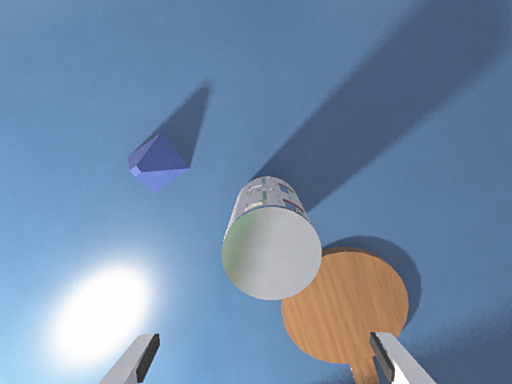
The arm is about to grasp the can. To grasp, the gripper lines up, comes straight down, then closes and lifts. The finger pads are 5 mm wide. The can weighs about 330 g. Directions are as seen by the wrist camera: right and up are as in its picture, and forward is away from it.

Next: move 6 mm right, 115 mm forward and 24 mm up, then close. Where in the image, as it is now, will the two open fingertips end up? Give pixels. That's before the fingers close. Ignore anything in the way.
[216, 232] and [318, 230]

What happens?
It's held firmly, and lifts cleanly.
